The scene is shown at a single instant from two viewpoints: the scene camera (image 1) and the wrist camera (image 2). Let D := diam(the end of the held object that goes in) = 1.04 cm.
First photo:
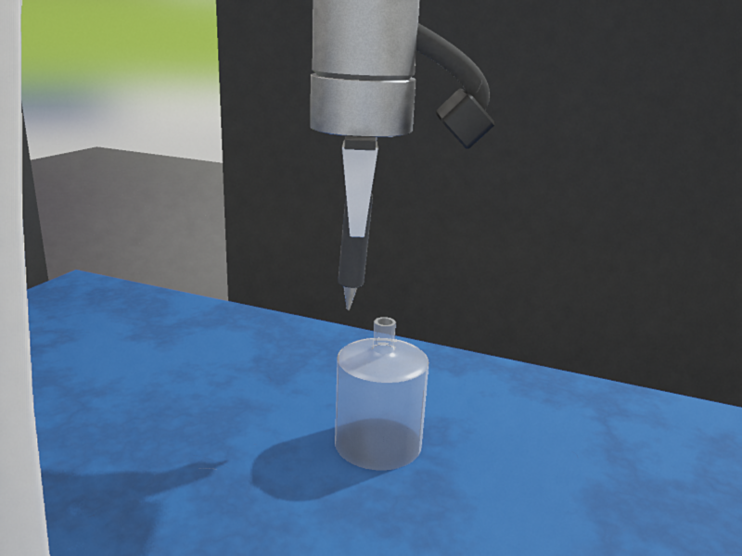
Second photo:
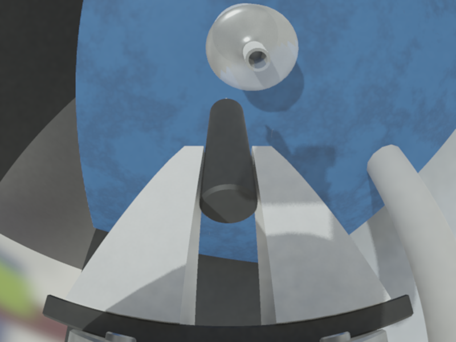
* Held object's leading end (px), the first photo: [348, 309]
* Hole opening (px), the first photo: [385, 321]
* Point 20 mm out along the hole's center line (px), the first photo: [386, 294]
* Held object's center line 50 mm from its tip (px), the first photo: [354, 242]
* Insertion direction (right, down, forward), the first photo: [-0.04, 0.93, 0.37]
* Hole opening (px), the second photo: [257, 59]
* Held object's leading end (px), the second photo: [226, 99]
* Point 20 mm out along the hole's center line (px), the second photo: [262, 70]
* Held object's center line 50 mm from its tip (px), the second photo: [227, 143]
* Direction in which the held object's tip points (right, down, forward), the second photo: [-0.01, -0.65, 0.76]
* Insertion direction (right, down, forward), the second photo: [0.00, -0.69, 0.72]
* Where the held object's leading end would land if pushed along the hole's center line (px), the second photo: [226, 99]
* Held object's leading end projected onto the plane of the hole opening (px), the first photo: [348, 309]
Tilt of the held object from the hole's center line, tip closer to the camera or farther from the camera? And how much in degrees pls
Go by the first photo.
Farther, 1 degree
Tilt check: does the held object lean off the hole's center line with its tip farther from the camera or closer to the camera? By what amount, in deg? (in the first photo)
Farther, 1 degree
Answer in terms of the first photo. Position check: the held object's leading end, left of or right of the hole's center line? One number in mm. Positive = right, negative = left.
-26.0
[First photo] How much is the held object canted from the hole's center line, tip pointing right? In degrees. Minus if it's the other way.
-3
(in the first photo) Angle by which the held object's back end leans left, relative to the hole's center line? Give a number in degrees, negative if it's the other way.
-3
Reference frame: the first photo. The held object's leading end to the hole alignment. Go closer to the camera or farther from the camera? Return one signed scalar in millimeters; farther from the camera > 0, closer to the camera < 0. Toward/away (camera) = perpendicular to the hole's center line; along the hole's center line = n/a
-17.6
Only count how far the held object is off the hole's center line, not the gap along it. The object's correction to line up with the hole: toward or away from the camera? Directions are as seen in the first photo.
Toward
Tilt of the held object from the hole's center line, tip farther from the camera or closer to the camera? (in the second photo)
Farther
